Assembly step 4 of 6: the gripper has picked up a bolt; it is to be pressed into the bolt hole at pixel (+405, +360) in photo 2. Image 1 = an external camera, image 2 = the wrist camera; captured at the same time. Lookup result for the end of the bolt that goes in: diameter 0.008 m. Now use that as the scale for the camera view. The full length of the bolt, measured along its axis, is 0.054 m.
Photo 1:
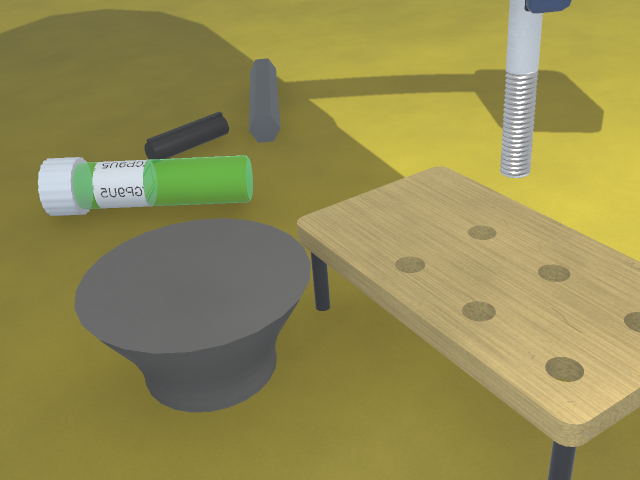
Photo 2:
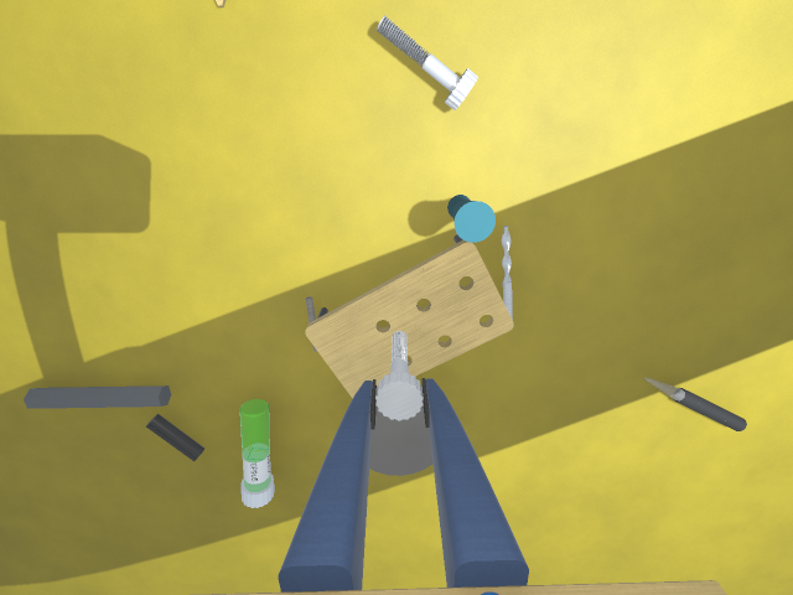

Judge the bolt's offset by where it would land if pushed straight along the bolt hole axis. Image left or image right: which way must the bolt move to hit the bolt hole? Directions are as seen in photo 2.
Image right
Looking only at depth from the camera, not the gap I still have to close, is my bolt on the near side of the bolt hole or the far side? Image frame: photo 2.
It's on the near side.
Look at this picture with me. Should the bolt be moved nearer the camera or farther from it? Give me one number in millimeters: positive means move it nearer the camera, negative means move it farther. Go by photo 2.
-29.1 mm
